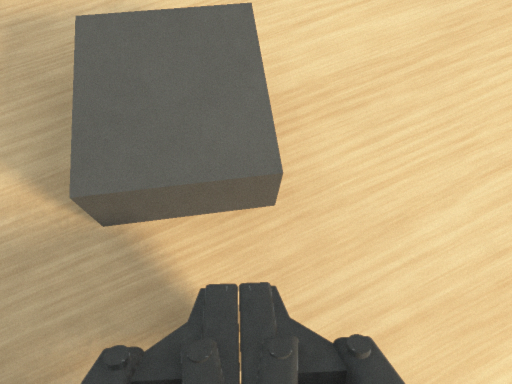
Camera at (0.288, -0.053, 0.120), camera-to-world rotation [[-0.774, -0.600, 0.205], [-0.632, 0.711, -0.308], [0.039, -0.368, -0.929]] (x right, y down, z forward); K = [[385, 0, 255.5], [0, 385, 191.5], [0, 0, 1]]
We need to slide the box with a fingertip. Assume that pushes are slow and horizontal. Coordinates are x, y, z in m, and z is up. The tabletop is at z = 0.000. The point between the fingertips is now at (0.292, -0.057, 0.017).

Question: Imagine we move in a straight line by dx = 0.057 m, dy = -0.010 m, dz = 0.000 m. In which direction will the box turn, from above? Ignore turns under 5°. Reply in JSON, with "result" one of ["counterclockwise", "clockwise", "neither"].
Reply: {"result": "clockwise"}
